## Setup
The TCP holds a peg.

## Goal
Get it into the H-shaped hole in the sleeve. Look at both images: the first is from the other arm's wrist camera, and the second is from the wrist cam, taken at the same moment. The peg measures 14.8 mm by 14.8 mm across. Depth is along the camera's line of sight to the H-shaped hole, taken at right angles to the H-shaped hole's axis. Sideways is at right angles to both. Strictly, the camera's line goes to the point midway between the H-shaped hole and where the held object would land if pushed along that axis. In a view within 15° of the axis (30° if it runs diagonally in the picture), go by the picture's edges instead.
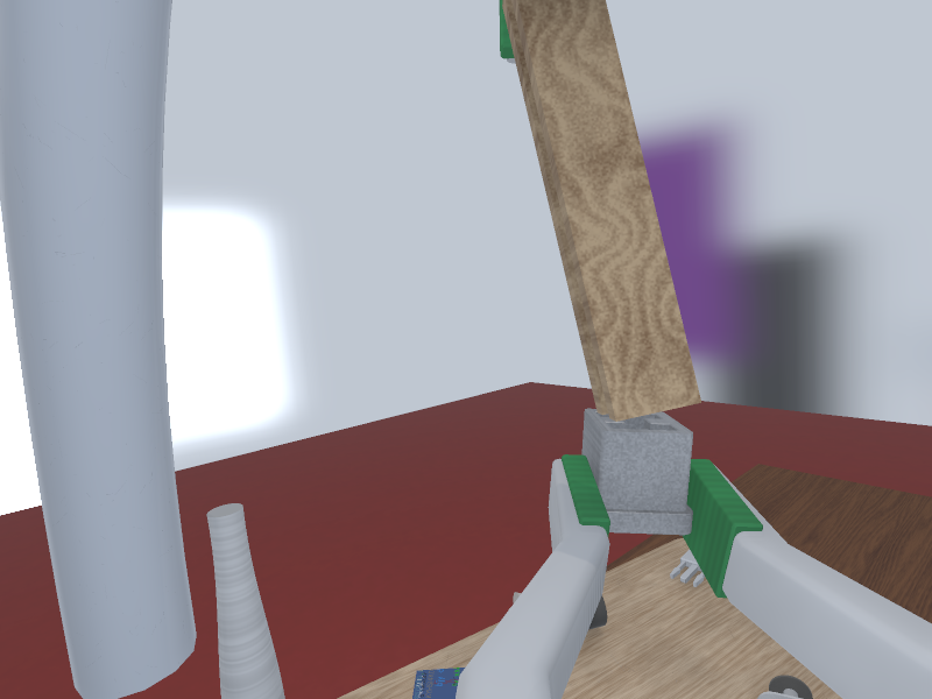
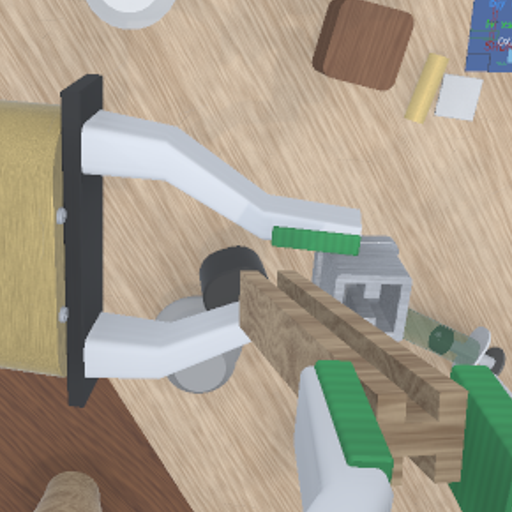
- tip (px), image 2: [266, 298]
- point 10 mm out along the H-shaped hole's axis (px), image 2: [379, 327]
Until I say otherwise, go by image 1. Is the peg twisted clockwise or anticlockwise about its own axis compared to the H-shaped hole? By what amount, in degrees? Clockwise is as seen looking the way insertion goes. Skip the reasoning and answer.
0°
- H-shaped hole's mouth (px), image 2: [370, 309]
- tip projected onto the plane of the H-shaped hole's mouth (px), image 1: [640, 463]
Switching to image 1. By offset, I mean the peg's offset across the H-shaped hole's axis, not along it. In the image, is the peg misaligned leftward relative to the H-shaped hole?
No
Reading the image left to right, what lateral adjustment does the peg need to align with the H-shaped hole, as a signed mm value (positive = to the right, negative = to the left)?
-1.9 mm
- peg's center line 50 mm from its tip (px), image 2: [336, 361]
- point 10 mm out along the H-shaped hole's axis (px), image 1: [637, 381]
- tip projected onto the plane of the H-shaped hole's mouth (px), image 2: [262, 279]
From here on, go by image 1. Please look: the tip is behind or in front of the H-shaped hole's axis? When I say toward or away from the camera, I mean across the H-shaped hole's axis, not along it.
in front
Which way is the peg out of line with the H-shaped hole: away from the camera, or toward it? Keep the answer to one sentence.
It is out of line toward the camera.
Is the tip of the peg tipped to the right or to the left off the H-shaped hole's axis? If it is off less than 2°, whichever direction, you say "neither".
right
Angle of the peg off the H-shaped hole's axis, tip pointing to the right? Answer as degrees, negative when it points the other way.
17
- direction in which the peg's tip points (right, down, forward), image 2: [-0.15, -0.13, 0.98]
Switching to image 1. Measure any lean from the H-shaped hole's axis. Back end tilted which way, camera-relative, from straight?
Away from the camera.
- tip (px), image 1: [645, 407]
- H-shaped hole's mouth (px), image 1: [634, 420]
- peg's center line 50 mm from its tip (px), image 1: [583, 148]
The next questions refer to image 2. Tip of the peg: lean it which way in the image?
Right
